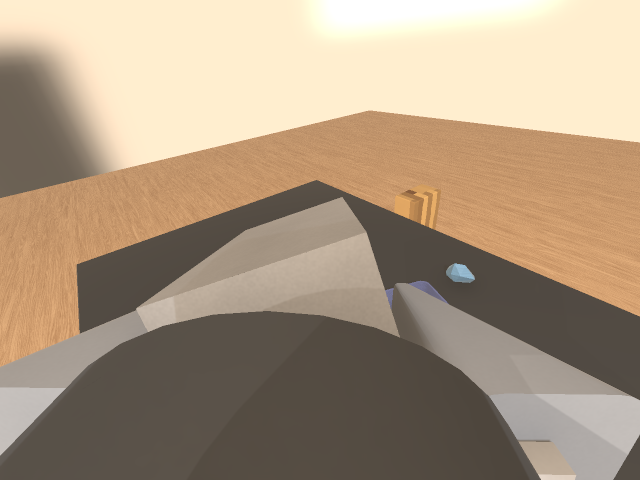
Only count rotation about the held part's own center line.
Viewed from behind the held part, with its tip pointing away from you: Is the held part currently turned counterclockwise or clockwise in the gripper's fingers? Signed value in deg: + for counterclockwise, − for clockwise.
19
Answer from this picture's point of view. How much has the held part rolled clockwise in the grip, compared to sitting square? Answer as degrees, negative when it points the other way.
-19
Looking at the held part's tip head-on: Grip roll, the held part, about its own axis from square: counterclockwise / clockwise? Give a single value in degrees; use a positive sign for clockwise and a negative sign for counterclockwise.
19
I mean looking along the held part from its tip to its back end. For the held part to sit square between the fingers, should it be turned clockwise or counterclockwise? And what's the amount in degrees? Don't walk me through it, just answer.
Counterclockwise, 19°
